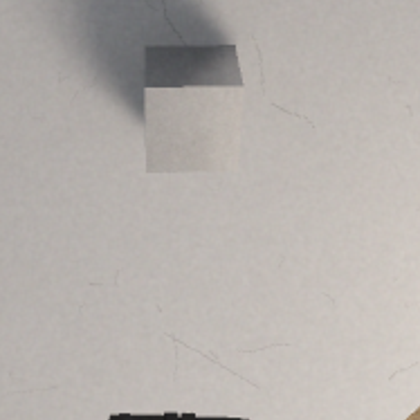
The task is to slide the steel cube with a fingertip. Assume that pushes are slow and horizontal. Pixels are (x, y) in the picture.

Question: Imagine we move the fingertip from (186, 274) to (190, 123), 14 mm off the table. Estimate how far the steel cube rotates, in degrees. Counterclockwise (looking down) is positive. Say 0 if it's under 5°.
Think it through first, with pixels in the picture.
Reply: In the picture, it goes mostly up.
The center of mass is at (190, 108).
The push's line passes through the center of mass.
Pushing up, through the center of mass, slides it with almost no turn.
Answer: 0
